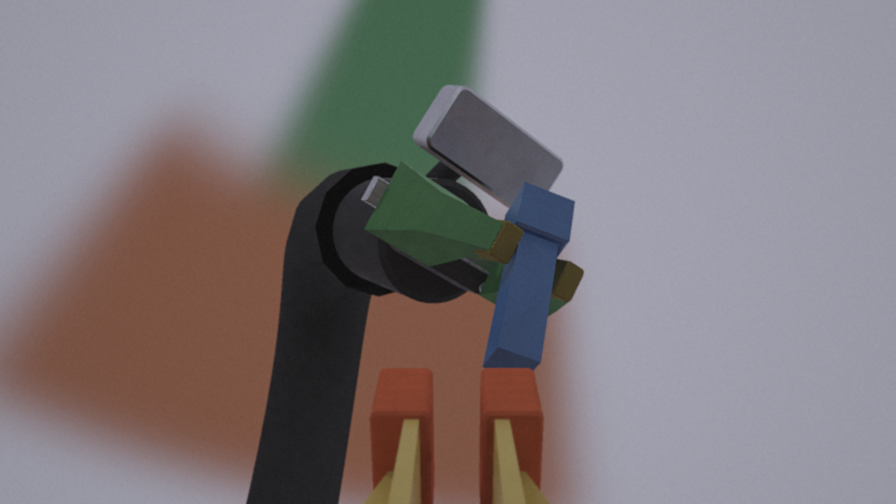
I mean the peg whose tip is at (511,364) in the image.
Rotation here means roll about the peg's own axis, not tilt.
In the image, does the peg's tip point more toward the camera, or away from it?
Toward

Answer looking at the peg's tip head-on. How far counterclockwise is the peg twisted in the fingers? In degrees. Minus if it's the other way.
+21
